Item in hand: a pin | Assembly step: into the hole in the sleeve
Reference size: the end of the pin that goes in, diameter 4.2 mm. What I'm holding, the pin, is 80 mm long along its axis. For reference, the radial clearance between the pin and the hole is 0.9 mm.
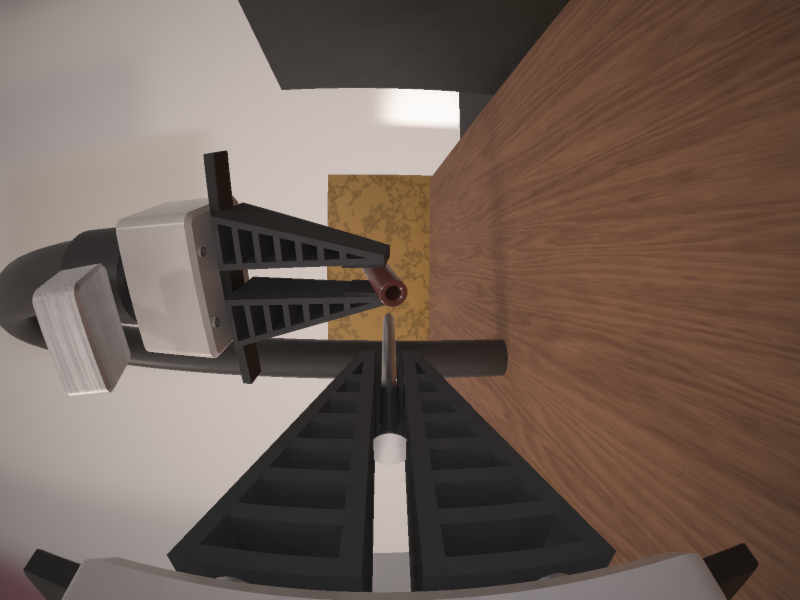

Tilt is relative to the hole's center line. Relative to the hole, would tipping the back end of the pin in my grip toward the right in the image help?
Yes
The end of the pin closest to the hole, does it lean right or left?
It leans right.
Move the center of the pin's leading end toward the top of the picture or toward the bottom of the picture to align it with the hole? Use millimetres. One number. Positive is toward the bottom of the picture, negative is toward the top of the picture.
-7.7
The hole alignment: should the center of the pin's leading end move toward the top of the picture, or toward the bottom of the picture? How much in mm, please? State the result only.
7.7 mm up
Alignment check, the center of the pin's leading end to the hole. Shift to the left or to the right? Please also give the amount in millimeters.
2.2 mm right
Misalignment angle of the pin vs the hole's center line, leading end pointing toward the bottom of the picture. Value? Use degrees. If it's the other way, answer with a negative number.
2.0
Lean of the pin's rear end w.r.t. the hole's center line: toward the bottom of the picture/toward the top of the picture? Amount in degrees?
2.0° up
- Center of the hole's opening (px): (393, 293)
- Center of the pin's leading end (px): (388, 313)
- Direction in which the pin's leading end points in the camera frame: [-0.03, -0.35, 0.94]
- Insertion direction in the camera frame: [-0.26, -0.37, 0.89]
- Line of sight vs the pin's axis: 22.1°
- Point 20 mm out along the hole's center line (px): (408, 314)
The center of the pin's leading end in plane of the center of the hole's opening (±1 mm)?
Yes
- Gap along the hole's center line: 0.2 mm
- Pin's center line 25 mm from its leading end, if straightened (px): (406, 342)
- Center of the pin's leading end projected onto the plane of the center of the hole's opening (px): (388, 312)
